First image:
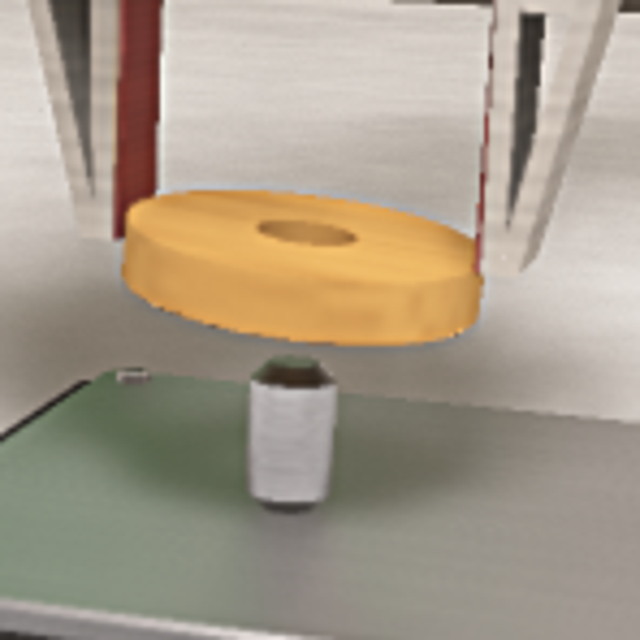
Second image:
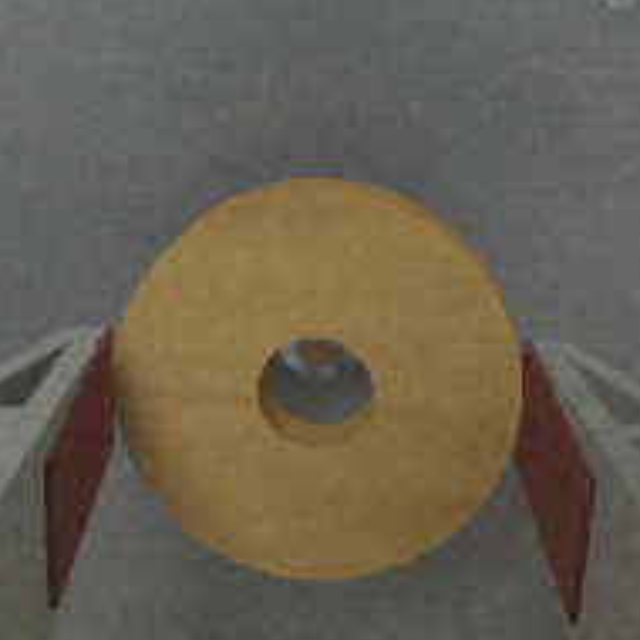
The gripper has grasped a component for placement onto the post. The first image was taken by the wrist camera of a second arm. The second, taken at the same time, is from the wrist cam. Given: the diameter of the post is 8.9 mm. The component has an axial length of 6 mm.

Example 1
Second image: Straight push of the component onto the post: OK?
No. Swing the component's rear end 5 deg right and 3 deg away from the camera, pivoting on its leading end. Shift the component 0.6 mm towards the camera. Then slide it straight on.
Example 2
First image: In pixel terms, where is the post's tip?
(294, 361)
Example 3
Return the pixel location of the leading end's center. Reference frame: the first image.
(299, 292)
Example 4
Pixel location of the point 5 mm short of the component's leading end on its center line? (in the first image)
(305, 245)
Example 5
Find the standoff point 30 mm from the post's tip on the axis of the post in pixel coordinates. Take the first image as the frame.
(308, 68)
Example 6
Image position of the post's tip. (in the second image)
(320, 342)
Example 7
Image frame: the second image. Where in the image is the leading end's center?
(321, 372)
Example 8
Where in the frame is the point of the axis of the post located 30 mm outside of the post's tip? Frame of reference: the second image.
(322, 466)
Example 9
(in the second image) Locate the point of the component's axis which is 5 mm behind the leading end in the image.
(316, 389)
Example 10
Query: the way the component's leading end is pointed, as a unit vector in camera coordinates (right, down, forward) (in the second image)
[0.14, -0.18, 0.97]
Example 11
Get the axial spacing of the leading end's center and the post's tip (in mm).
7.1 mm
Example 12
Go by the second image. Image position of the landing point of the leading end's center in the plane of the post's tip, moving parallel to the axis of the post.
(320, 348)
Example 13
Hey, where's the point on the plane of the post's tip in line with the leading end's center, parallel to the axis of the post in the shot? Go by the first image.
(295, 360)
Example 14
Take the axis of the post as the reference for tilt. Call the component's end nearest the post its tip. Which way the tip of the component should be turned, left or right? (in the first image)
It should be turned to the right.
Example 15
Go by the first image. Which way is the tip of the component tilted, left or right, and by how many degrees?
Left, 4 degrees
